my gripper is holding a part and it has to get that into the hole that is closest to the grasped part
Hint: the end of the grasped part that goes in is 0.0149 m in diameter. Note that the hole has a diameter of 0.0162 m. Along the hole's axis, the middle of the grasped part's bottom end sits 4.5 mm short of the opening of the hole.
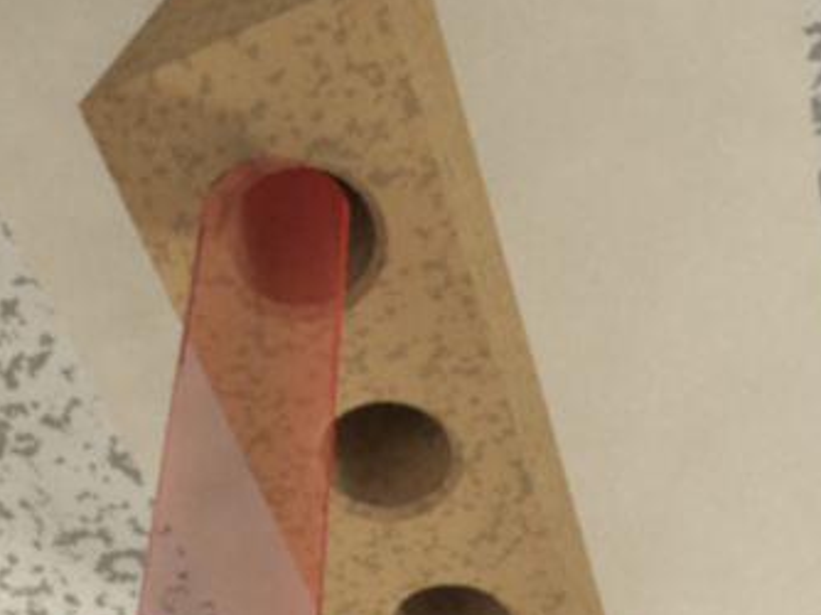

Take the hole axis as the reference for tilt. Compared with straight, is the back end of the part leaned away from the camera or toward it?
Away from the camera
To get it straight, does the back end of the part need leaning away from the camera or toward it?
Toward the camera
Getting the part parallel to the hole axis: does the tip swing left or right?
Right
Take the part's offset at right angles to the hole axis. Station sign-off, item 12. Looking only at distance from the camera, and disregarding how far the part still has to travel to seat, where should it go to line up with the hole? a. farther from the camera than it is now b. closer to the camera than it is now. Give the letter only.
a
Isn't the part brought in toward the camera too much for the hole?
Yes
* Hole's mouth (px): [299, 244]
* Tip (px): [275, 208]
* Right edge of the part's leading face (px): [339, 219]
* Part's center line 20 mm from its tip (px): [257, 364]
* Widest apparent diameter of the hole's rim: 149 px
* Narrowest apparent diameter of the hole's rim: 140 px
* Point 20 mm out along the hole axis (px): [275, 335]
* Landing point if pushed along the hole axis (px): [280, 191]
